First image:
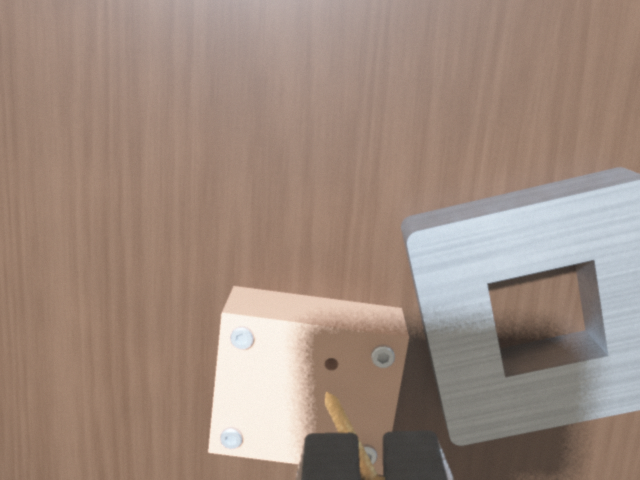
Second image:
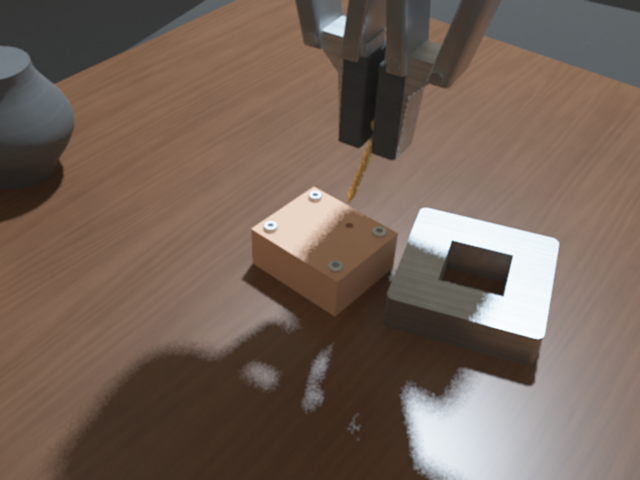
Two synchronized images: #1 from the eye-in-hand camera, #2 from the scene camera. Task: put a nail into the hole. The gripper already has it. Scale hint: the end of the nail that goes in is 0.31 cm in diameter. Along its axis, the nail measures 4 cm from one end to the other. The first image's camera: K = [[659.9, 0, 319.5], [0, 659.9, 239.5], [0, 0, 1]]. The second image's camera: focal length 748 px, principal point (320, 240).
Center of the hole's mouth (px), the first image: (331, 364)
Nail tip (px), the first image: (326, 392)
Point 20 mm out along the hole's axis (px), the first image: (330, 406)
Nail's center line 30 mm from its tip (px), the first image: (363, 465)
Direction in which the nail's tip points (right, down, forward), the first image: [-0.22, -0.23, 0.95]
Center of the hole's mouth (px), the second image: (349, 225)
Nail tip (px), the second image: (348, 202)
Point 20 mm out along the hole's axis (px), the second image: (352, 186)
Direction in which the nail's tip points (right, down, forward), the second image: [-0.26, 0.66, 0.71]
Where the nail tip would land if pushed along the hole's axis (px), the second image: (346, 226)
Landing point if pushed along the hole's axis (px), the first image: (327, 368)

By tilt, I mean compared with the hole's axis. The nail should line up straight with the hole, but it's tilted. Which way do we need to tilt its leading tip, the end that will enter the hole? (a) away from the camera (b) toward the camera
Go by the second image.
b

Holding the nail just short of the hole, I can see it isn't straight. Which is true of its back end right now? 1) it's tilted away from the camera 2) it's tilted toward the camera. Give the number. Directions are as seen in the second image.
2

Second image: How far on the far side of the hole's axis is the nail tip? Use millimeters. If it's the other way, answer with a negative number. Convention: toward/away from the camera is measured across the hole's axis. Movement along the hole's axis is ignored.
-0.5

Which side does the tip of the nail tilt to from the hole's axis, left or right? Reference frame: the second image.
Left

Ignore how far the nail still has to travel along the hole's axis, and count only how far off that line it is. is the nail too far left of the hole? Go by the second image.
yes

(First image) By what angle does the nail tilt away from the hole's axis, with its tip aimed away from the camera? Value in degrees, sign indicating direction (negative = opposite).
3

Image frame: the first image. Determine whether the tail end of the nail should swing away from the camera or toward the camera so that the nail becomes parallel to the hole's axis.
Away
